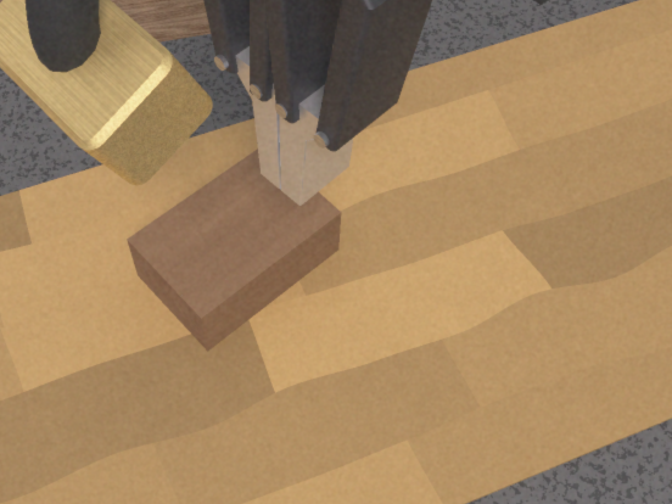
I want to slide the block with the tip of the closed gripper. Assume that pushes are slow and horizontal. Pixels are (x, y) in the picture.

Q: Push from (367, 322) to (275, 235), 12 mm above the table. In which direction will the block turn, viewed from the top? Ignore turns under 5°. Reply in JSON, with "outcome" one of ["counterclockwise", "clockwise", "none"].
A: {"outcome": "counterclockwise"}
